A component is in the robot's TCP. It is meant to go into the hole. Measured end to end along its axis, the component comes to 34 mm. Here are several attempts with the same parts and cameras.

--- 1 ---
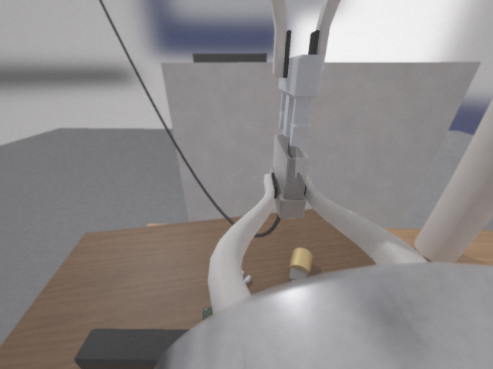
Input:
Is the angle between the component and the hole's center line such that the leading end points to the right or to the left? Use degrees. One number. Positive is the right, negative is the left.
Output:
0
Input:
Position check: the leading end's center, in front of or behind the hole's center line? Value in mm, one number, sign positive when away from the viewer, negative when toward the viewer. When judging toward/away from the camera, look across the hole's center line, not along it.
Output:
0
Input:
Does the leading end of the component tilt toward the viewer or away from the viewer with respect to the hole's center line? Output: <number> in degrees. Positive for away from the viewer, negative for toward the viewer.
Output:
0

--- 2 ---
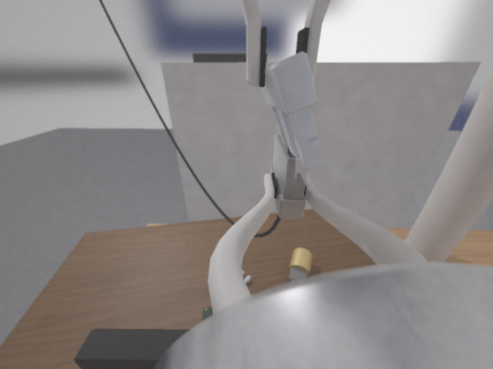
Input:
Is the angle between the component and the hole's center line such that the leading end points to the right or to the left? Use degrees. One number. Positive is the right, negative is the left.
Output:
21
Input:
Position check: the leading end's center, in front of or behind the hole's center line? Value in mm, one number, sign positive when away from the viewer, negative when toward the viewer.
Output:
-21

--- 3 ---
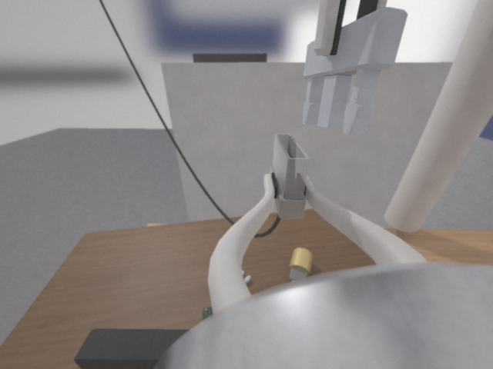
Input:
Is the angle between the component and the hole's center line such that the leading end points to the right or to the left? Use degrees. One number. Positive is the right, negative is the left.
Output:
0
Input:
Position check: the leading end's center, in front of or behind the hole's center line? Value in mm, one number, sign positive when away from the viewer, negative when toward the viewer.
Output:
-13
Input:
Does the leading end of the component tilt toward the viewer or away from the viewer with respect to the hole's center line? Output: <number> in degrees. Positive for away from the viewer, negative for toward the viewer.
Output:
-7

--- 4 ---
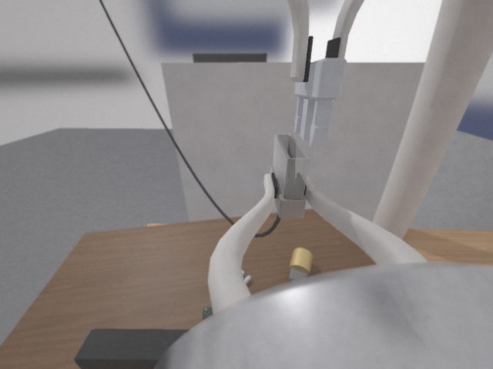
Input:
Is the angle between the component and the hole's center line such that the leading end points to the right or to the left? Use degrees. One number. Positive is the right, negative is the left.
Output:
1
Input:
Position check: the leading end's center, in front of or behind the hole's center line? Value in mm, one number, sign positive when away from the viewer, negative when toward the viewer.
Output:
4
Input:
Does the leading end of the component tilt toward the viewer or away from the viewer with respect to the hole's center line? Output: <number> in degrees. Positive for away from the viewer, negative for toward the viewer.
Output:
-3

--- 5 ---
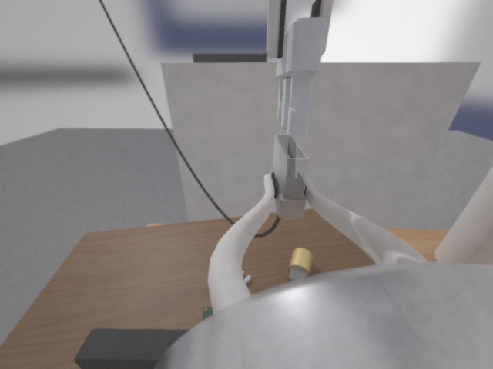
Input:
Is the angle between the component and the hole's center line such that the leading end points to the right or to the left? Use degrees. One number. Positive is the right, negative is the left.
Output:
2
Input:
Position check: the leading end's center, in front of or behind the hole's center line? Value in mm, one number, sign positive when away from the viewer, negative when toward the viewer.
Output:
-13
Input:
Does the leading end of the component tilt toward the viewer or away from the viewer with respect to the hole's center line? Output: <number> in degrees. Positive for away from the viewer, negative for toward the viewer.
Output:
-4

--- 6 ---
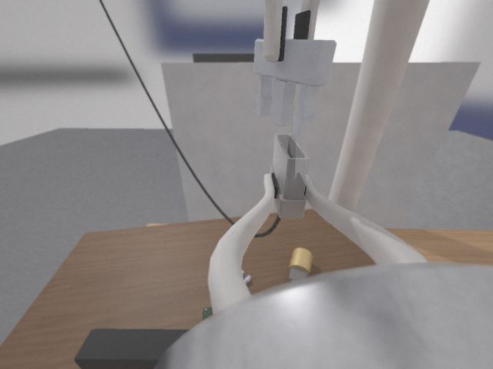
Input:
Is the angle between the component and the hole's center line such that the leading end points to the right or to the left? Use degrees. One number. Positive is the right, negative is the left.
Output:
-2
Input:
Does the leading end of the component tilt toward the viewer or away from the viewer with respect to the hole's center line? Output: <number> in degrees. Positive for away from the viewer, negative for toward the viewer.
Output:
6
